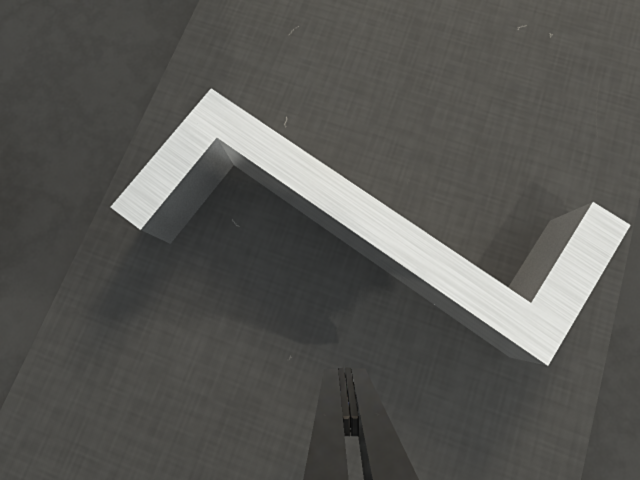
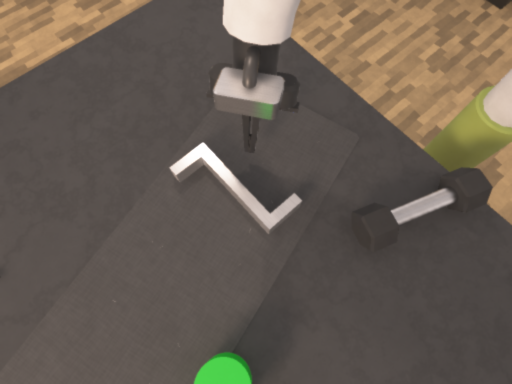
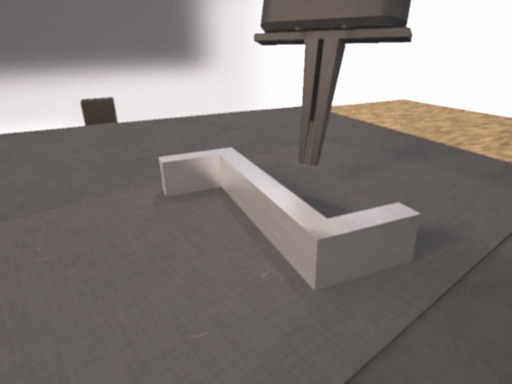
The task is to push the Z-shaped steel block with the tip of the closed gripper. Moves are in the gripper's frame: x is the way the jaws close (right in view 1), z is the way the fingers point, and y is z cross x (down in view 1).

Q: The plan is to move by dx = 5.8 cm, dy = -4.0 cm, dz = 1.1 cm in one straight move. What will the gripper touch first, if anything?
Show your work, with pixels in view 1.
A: Path of the gripper's tip: (344, 375) to (499, 255)
Height above the table: 2.2 cm to 2.2 cm
After 3.9 cm, a finger hits the Z-shaped steel block at (451, 301).
Answer: The Z-shaped steel block

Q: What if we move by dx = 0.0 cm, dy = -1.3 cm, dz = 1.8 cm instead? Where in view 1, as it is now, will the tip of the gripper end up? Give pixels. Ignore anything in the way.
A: (341, 323)
